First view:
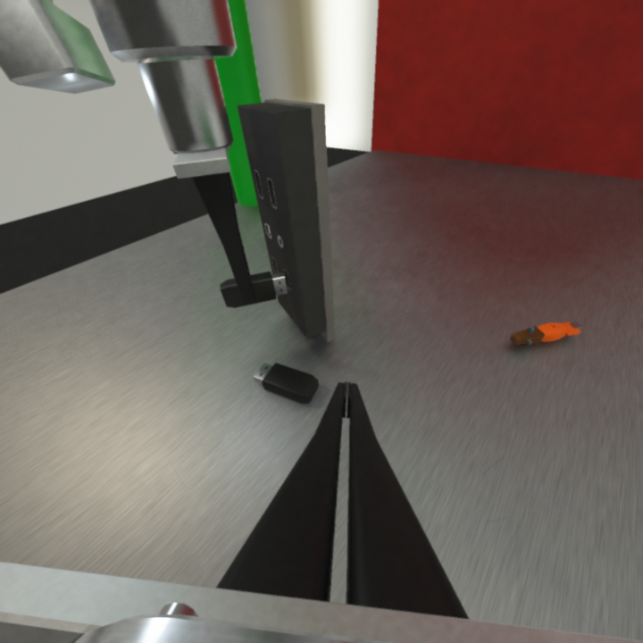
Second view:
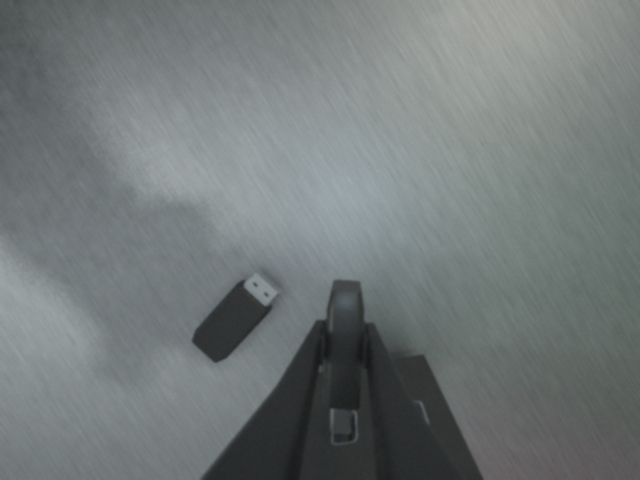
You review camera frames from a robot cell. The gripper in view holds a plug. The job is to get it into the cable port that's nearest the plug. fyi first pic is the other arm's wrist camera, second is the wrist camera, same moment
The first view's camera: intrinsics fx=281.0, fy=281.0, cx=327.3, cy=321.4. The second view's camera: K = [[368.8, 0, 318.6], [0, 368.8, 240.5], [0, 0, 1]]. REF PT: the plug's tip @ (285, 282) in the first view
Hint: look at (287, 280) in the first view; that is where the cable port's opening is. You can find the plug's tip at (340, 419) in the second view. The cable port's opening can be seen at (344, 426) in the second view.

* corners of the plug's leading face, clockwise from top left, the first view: (283, 271), (284, 276), (287, 293), (286, 288)
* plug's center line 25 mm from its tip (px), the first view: (255, 289)
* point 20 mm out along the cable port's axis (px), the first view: (264, 288)
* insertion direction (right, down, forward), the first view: [0.86, -0.38, 0.35]
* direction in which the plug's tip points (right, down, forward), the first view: [0.96, -0.23, 0.18]
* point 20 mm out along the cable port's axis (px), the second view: (332, 374)
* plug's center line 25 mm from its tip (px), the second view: (343, 354)
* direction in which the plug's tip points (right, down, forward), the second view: [-0.03, 0.99, 0.11]
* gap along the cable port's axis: 2.1 mm
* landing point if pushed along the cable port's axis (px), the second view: (342, 425)
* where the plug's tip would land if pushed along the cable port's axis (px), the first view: (287, 282)

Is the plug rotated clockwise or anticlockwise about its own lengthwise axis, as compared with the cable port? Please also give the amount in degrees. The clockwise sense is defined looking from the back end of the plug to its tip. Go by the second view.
0 degrees

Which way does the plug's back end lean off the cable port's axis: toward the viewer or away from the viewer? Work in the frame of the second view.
toward

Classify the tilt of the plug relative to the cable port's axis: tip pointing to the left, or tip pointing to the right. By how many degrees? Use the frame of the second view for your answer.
14 degrees left

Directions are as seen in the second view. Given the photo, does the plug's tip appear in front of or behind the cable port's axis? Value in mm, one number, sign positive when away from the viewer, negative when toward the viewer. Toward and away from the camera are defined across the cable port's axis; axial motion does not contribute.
1.5

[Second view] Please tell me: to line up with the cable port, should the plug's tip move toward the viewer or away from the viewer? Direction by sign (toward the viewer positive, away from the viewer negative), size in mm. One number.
1.5

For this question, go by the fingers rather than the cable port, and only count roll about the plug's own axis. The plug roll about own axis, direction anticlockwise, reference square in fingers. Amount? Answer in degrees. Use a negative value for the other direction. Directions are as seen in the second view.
0

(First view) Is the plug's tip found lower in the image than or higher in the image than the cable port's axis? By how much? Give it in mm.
1.7 mm lower
